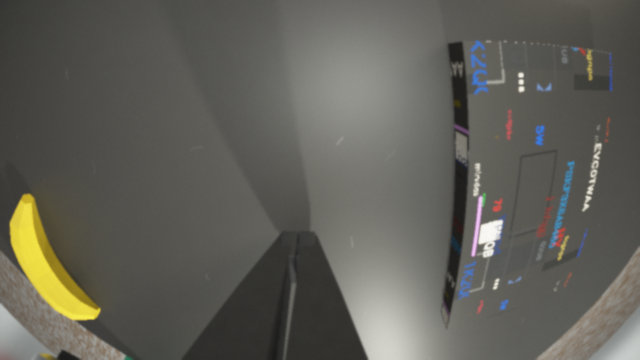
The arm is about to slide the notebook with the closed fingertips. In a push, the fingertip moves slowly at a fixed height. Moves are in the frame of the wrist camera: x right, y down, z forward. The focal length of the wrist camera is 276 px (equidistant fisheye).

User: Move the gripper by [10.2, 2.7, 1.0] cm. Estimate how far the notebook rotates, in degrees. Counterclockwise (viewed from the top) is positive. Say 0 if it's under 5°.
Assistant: 21

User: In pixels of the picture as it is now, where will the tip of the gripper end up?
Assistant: [489, 280]

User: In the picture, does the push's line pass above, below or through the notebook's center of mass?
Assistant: Below it
